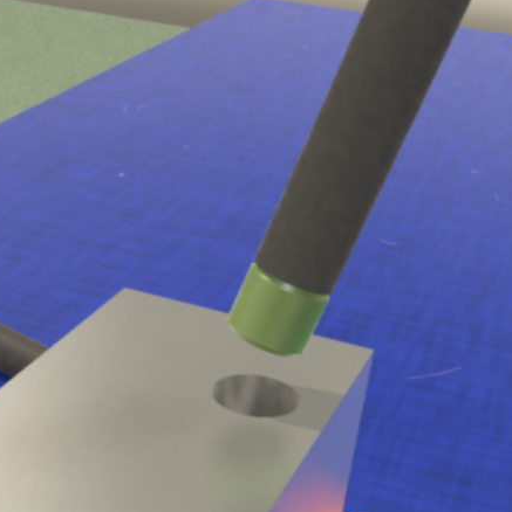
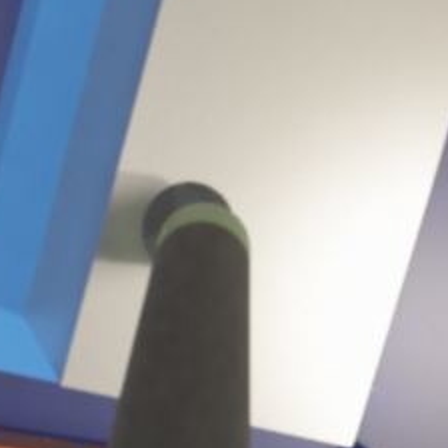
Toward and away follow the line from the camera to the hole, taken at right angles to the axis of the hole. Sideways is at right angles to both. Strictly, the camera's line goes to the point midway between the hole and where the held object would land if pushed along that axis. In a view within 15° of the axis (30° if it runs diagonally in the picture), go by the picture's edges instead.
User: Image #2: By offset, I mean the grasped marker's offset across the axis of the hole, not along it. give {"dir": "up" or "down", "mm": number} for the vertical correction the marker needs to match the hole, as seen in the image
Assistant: {"dir": "up", "mm": 0.9}
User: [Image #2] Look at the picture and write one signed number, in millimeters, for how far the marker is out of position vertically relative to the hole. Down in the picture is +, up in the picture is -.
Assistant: +0.9 mm
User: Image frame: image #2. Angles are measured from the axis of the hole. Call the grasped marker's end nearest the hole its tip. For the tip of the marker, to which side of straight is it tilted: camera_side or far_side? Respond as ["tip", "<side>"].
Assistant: ["tip", "far_side"]
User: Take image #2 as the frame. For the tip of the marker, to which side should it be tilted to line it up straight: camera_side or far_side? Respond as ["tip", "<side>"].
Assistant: ["tip", "camera_side"]
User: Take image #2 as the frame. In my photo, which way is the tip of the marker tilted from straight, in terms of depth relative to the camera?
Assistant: Away from the camera
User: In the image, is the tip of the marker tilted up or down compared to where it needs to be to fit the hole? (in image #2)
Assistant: up
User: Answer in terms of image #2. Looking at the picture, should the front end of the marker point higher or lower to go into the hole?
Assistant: lower
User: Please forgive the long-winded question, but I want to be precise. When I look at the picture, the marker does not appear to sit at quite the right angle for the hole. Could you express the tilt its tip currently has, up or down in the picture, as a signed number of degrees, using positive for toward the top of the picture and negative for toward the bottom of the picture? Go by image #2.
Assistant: +15°
